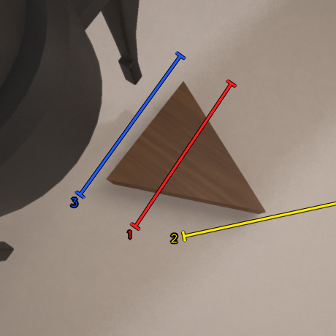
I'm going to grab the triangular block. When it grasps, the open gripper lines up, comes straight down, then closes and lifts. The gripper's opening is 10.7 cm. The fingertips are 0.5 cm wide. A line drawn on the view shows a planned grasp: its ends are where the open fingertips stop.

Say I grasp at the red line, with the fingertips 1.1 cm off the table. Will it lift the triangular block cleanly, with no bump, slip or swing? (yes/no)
yes
